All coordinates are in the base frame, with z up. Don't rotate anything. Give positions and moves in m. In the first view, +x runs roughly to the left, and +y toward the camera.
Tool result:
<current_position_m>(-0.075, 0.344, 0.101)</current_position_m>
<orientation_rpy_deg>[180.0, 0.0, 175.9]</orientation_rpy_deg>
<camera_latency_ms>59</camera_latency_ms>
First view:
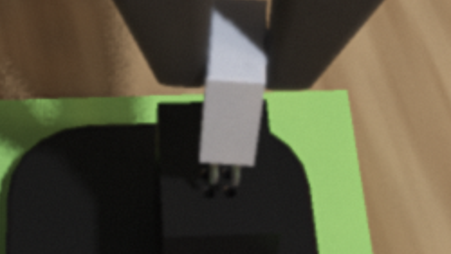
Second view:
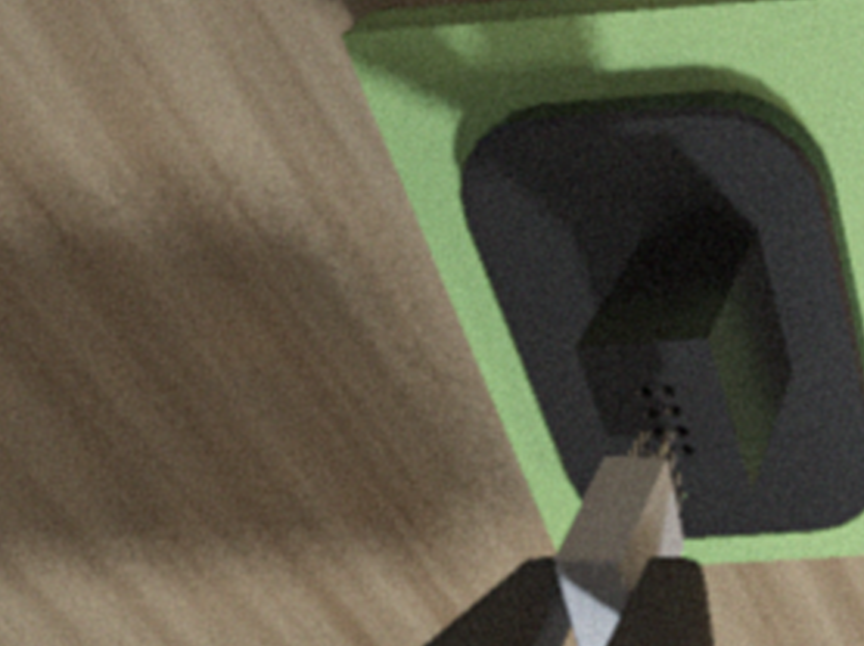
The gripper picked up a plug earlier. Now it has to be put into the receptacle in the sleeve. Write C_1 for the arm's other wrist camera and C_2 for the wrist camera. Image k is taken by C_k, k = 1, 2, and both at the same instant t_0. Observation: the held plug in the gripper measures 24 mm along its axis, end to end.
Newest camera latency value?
59 ms

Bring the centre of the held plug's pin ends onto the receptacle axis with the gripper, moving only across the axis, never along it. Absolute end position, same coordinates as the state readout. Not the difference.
(-0.074, 0.342, 0.101)
